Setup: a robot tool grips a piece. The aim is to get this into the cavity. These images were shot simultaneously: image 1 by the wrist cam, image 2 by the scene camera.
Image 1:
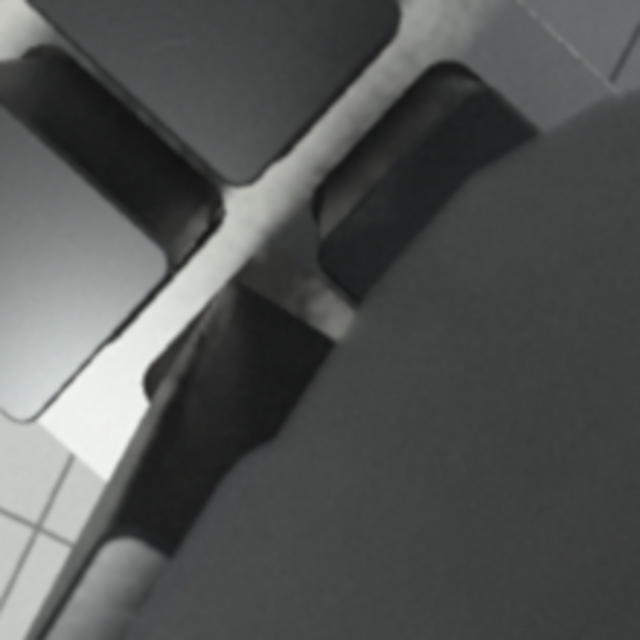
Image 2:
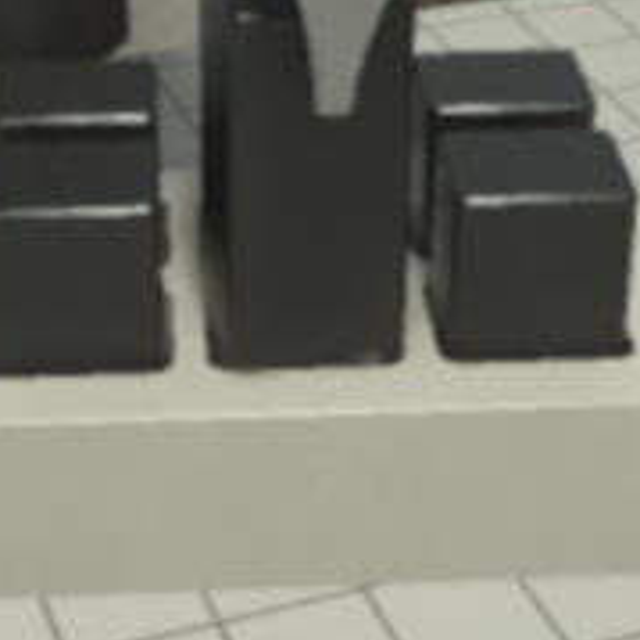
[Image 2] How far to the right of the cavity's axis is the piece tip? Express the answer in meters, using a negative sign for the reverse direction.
0.0001
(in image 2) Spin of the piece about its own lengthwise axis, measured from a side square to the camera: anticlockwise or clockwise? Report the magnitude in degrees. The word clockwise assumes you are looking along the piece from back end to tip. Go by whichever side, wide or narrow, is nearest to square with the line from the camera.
Anticlockwise, 16°
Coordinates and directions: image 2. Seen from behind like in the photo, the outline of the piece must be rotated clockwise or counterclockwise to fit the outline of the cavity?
clockwise
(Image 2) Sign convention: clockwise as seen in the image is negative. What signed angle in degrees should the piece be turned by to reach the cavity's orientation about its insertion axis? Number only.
-11
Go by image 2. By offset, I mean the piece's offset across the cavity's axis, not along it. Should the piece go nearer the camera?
No
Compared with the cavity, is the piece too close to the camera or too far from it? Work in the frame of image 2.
Too close
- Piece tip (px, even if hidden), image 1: (282, 412)
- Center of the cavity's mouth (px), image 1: (293, 398)
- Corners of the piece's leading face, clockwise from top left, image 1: (231, 279), (426, 398), (331, 542), (140, 427)
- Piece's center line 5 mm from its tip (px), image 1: (280, 425)
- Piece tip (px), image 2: (302, 323)
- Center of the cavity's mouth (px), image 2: (301, 324)
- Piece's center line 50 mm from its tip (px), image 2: (304, 109)
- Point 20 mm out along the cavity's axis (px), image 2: (302, 241)
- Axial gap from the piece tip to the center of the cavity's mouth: 0.0018 m
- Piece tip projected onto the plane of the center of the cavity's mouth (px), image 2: (302, 330)
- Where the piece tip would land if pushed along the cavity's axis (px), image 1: (282, 408)
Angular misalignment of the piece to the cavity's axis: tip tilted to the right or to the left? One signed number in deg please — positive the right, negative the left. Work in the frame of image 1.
0
